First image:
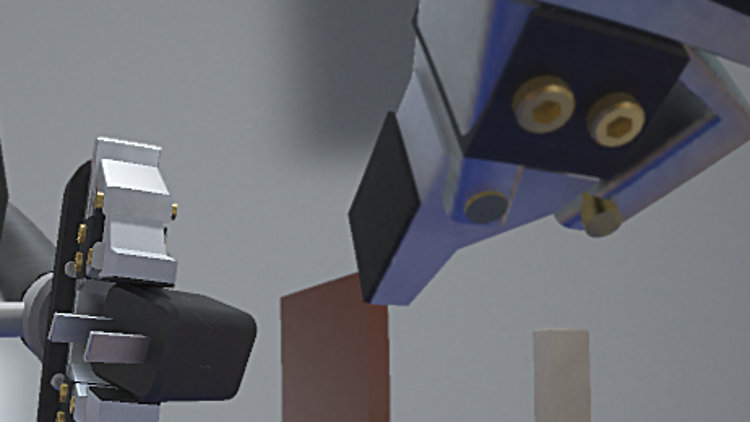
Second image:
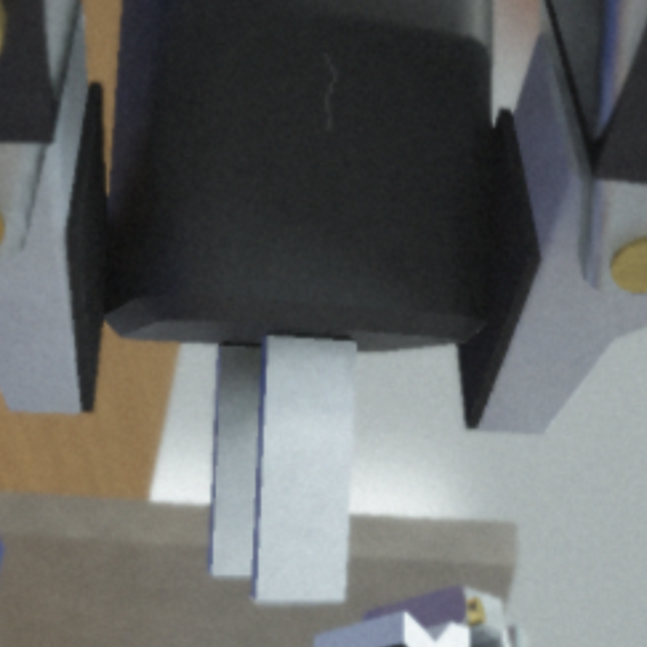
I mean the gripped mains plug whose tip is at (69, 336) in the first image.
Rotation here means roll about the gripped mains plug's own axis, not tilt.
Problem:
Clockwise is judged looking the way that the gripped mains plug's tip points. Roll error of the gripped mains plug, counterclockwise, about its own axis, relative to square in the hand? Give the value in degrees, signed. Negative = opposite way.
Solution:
13
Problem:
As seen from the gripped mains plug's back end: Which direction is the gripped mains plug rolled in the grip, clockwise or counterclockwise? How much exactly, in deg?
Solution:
13° counterclockwise
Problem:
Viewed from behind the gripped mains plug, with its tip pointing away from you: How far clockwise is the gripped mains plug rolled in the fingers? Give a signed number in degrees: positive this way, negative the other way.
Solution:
-13
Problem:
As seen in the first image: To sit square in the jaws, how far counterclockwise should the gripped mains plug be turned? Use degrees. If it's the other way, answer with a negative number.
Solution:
13
